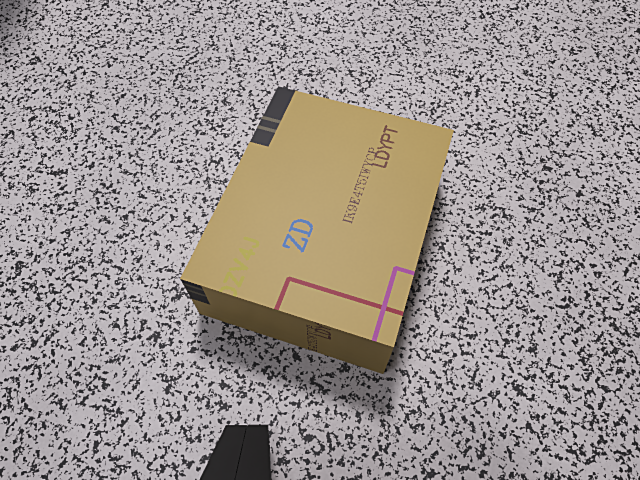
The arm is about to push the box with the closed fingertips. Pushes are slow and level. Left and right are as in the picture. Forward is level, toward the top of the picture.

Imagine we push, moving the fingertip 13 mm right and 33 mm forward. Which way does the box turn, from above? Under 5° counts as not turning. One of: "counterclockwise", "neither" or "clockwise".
neither
